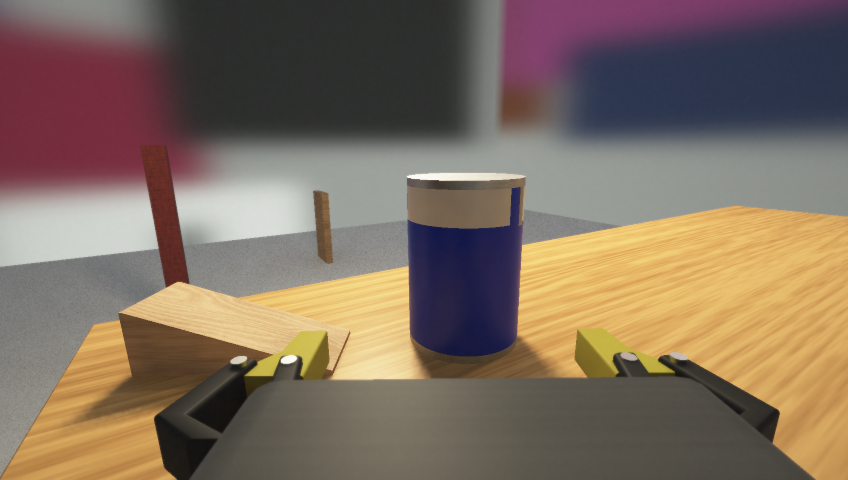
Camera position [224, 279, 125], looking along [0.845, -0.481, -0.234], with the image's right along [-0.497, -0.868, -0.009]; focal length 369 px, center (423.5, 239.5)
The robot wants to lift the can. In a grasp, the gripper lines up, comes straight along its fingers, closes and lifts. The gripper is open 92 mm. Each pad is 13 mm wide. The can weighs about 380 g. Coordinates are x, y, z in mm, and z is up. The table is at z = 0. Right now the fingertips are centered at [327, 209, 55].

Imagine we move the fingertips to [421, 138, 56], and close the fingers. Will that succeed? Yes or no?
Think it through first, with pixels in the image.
Open fingertips: [392, 256] and [528, 255]
Their height above the table: 56 mm
Way in: clear.
The fingers overlap it by 41 mm from their tips.
Width at the pads: 73 mm
Once gripped, the pads press on it head-on.
Weight: about 380 g
Center of mass: [463, 259]
The pads can hold that.
Answer: Yes

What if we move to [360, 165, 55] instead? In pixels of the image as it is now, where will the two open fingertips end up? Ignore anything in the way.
[396, 294] and [578, 293]

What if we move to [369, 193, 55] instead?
[337, 300] and [525, 298]
